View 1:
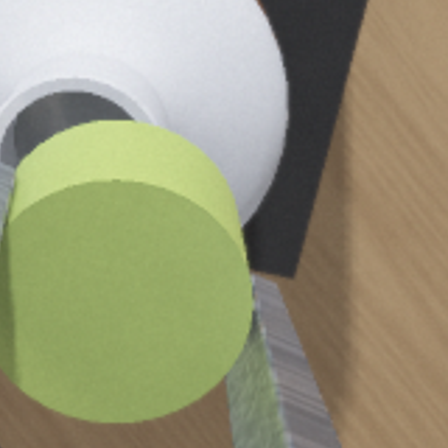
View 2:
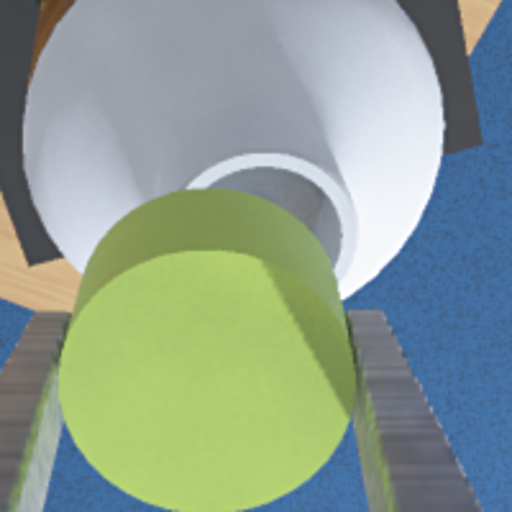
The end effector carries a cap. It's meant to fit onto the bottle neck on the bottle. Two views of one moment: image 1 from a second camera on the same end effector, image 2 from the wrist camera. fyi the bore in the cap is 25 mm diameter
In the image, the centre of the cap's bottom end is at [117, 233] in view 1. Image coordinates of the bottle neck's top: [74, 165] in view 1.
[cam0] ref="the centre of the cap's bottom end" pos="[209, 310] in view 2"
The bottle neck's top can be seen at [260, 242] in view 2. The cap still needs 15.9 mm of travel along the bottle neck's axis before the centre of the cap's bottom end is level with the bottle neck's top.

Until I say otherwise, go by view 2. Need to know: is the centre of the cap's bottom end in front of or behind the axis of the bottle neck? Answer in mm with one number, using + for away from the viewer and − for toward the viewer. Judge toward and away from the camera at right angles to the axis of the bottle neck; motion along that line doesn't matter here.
-1.5
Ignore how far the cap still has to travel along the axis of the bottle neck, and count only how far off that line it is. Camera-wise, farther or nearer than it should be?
Nearer
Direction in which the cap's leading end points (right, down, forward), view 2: [-0.01, -0.36, 0.93]
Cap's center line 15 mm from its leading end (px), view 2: [207, 376]
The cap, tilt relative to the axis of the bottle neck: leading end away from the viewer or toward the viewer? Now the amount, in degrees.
Away, 5°
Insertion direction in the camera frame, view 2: [-0.10, -0.43, 0.90]
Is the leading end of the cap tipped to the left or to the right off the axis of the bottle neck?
Right
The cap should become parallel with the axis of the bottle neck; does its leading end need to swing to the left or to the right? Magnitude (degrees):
Left, 4°
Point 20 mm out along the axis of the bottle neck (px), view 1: [57, 215]
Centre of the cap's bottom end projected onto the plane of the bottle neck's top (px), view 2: [199, 243]
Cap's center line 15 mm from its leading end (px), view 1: [115, 296]
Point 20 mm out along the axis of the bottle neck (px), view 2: [282, 327]
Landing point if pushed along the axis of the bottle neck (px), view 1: [125, 191]
